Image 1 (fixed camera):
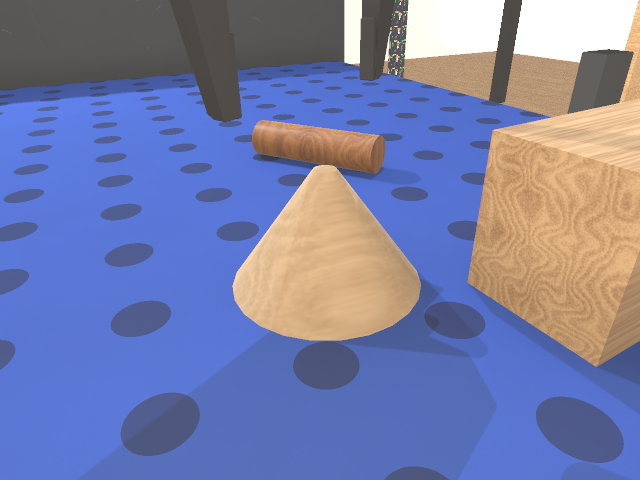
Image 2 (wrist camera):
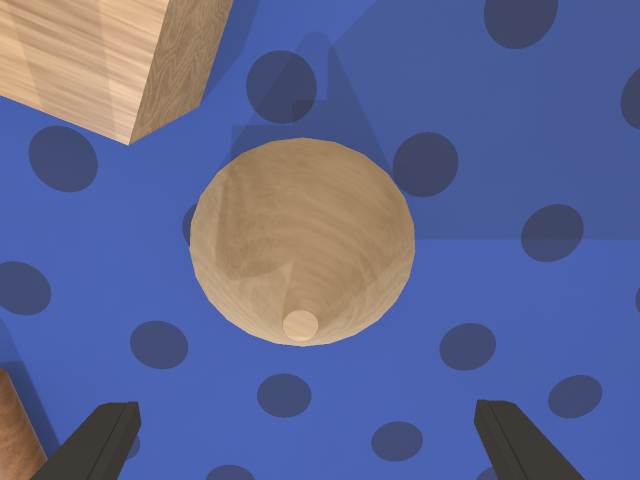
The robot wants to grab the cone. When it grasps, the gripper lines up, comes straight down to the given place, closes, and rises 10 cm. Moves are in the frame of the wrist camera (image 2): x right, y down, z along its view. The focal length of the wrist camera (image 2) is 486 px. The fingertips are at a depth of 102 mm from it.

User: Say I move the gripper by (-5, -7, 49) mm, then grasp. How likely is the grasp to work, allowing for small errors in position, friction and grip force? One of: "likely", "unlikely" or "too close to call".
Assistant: unlikely

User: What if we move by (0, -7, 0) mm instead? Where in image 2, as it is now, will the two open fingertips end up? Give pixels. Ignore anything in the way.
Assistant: (140, 379) and (474, 378)

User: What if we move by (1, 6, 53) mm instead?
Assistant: (204, 371) and (424, 370)

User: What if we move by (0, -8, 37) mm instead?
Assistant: (188, 337) and (433, 337)

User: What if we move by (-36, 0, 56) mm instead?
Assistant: (94, 349) and (310, 349)

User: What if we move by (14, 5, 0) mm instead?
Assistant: (206, 435) and (539, 433)

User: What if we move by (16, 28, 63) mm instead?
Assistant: (257, 429) and (464, 428)
